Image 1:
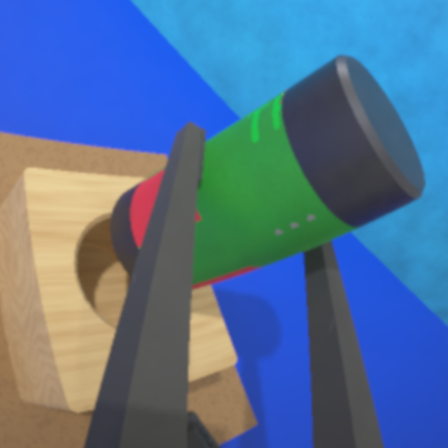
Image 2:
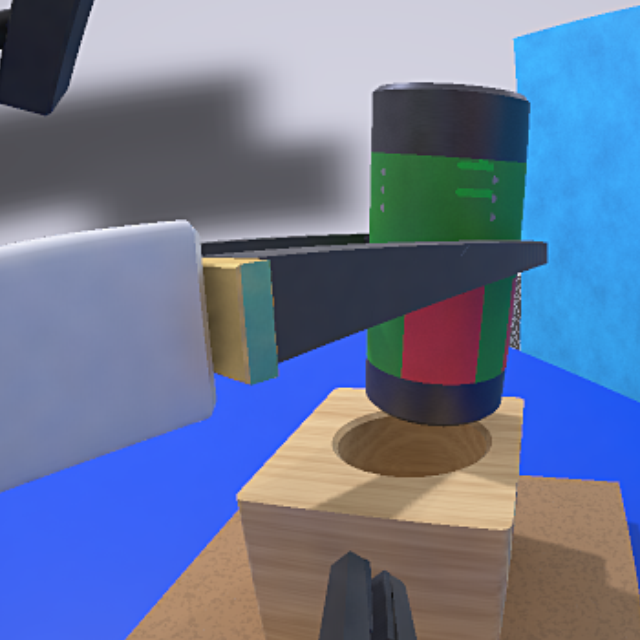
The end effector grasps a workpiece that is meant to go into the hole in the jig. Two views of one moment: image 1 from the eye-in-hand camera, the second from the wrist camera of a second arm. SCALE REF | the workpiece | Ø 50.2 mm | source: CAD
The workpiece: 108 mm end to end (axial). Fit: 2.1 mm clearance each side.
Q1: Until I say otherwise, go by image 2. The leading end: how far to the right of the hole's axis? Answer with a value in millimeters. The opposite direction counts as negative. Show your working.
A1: Leading end at [433, 396], hole at [411, 438]
Gap along the axis ≈ 12.6 mm
Pushed straight in, it lands at [433, 427]
Its miss has a component of 21.5 px to the right
Scale that way ≈ 2.7 px/mm
Offset = 21.5 / 2.7 = 8.0 mm
Final answer: 8.0

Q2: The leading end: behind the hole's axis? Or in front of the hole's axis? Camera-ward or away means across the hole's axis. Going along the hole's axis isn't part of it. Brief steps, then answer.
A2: Image 2: leading end at [433, 396], hole at [411, 438]
Image 1: leading end at [156, 240], hole at [136, 271]
Let g be the gap along the axis, d the offset away from image 2's camera, and s the offset to the right in image 2
s ≈ 8.0 mm
In image 2 it looks 15.2 mm out along the axis: 0.9 g + 0.43 d - 0.01 s = 15.2
In image 1 it looks -8.0 mm across the axis (down is positive): -0.99 d + 0.12 s = -8.0
Solving: g = 12.7 mm, d = 9.1 mm
Final answer: Behind

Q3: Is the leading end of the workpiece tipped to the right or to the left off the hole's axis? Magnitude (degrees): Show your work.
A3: Leading end at [433, 396]
50 mm back along its center line: [443, 262]
If it were straight, that would be at [430, 260]
The difference has a component of 12.5 px to the right
At about 2.94 px/mm, that's 12.5 / 2.94 = 4.3 mm
Its tail end leans asin(4.3 / 50) = 5° that way, so its leading end points to the left
Final answer: Left, 5°

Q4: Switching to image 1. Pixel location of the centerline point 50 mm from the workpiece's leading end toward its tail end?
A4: [244, 199]

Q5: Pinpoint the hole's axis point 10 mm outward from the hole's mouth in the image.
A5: [148, 265]

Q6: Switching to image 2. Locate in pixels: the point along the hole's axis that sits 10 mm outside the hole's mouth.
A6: [411, 412]

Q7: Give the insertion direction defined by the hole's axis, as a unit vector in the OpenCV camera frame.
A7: [0.06, 0.92, 0.39]

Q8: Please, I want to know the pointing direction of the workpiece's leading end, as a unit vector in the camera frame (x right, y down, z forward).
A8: [-0.01, 0.88, 0.47]

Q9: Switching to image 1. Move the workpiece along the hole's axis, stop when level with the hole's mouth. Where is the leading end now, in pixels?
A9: [142, 249]
